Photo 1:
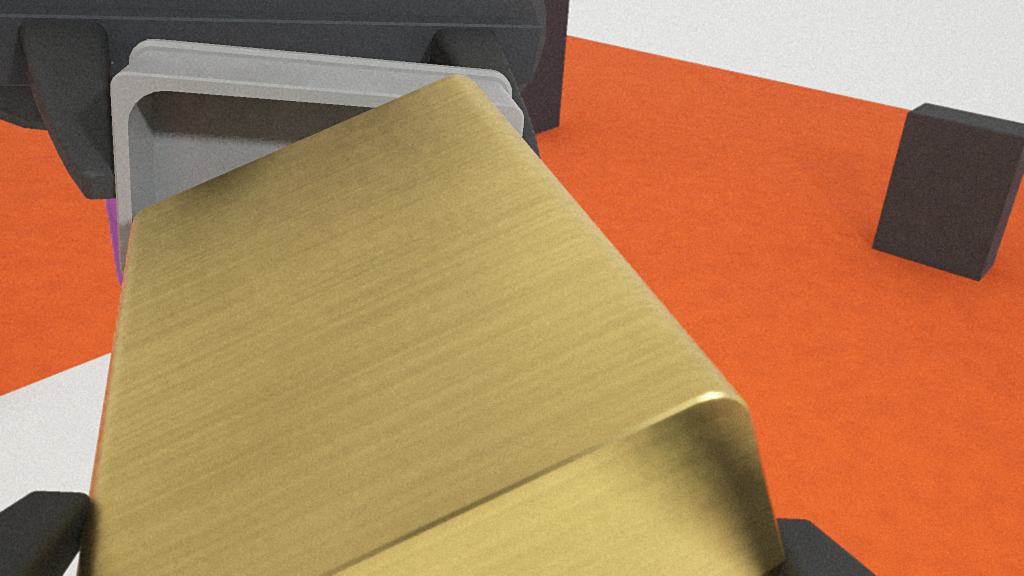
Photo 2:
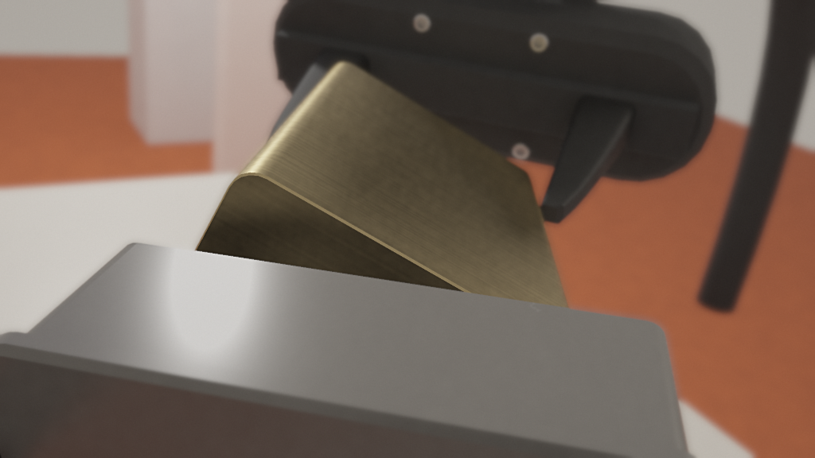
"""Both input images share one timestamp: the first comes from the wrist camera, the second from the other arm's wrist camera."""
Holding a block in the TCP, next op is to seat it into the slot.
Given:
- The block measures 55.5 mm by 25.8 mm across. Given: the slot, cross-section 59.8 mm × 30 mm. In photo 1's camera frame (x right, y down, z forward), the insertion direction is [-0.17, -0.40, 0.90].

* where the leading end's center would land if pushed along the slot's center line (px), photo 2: [359, 388]
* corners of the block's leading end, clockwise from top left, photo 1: [120, 217], [470, 65], [523, 207], [209, 349]
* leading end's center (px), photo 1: [334, 212]
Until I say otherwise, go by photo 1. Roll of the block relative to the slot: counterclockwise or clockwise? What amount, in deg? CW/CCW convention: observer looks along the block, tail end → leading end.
27 deg counterclockwise
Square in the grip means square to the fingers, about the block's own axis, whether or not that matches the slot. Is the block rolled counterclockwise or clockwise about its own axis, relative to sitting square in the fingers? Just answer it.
counterclockwise
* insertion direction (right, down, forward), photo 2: [-0.20, 0.45, -0.87]
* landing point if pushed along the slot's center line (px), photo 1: [335, 191]
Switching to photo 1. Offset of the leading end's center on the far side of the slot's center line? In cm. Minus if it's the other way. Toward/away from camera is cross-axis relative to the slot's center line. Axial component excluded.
-0.05
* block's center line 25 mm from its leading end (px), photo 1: [357, 290]
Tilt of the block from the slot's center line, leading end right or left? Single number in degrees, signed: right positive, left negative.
-7
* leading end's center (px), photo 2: [379, 339]
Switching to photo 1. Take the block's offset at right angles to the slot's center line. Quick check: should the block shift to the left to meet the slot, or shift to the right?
It should shift to the left.
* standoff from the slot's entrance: 1.06 cm
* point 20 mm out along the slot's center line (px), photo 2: [406, 307]
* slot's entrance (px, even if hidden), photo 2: [374, 394]
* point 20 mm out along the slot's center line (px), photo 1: [320, 236]
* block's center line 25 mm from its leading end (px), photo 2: [393, 262]
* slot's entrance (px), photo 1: [322, 194]
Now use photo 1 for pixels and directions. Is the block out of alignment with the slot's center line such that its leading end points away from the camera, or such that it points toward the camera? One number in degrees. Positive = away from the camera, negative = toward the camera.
-5
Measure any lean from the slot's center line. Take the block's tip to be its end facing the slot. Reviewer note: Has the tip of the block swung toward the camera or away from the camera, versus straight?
The tip has swung 5° toward the camera.
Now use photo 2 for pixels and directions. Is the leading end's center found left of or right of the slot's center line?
left
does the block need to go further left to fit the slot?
no
